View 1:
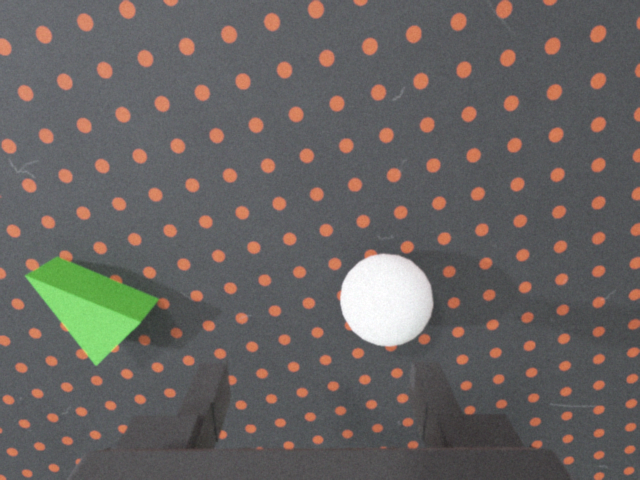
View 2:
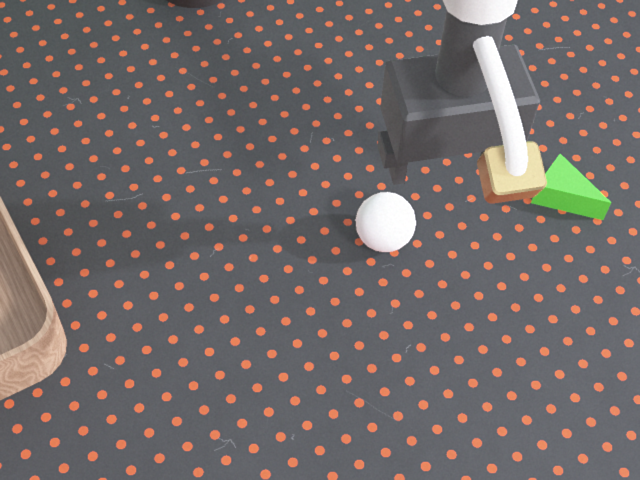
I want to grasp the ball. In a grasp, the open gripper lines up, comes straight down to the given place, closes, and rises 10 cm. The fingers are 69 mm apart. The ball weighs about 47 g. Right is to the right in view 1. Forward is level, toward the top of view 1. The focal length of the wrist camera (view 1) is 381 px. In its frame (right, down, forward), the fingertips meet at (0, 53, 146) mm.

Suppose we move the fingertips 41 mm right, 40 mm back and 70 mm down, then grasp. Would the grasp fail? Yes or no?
Yes

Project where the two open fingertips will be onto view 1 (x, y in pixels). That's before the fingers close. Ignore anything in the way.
(330, 353) and (447, 353)
